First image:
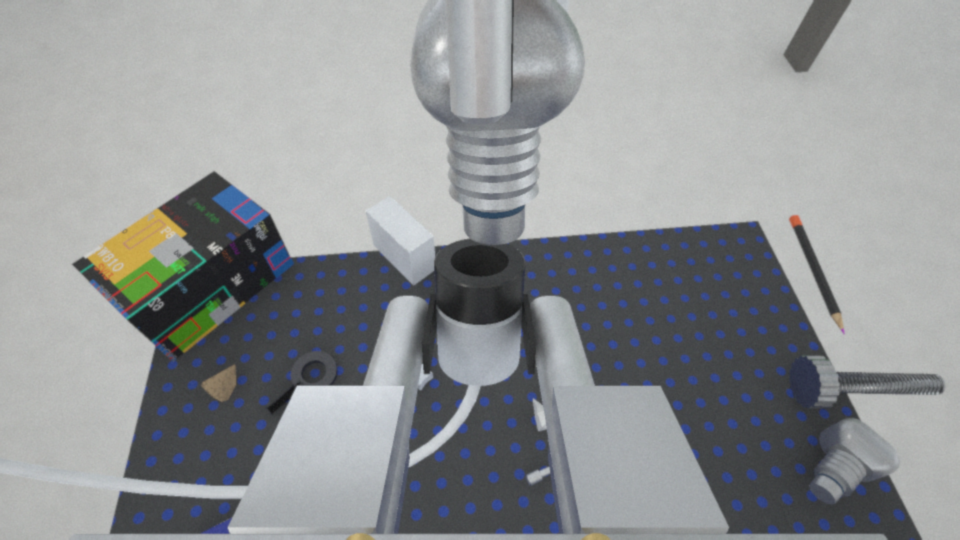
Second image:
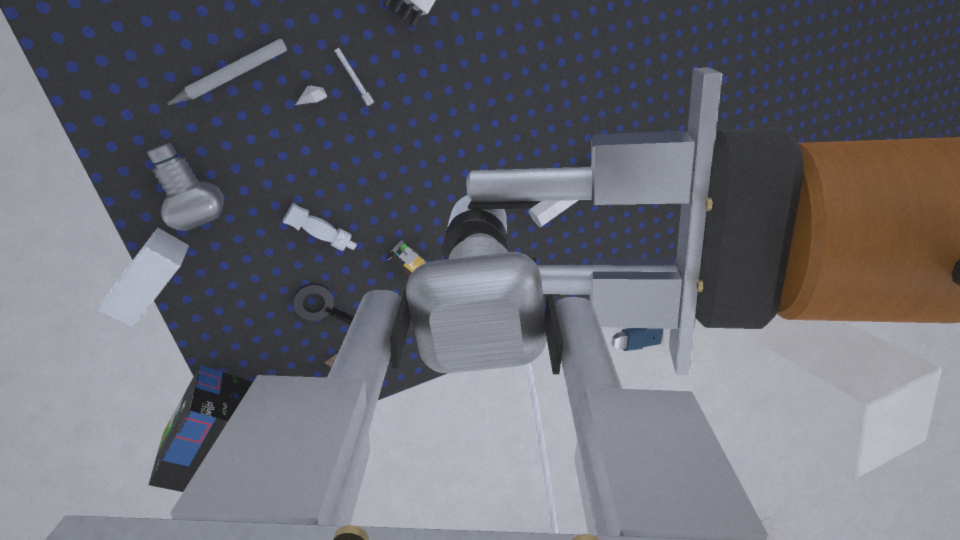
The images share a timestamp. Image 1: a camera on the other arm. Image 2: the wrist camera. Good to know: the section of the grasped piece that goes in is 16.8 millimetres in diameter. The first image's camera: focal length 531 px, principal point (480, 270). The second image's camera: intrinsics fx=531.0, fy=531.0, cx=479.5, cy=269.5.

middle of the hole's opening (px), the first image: (479, 260)
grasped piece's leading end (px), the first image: (494, 229)
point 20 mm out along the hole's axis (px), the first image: (480, 198)
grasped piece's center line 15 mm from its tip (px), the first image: (493, 179)
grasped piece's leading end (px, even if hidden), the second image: (480, 252)
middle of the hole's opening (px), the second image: (474, 250)
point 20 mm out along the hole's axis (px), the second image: (472, 270)
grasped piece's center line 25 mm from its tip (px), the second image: (479, 282)
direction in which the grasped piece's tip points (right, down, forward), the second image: [0.02, -0.44, 0.90]
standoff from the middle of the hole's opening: 12 mm
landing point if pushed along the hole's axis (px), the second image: (481, 241)
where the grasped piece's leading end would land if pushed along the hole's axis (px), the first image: (493, 265)
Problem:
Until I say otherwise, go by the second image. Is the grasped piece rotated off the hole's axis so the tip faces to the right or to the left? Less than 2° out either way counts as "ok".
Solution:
ok
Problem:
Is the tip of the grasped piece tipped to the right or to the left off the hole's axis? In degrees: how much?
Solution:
left, 1°
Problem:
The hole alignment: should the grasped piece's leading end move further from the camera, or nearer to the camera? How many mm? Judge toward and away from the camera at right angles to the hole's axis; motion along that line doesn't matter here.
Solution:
further, 4 mm
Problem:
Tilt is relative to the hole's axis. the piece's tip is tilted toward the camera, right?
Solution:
yes
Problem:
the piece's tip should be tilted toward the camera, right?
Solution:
no
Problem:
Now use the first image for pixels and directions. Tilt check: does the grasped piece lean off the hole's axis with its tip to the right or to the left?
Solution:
right
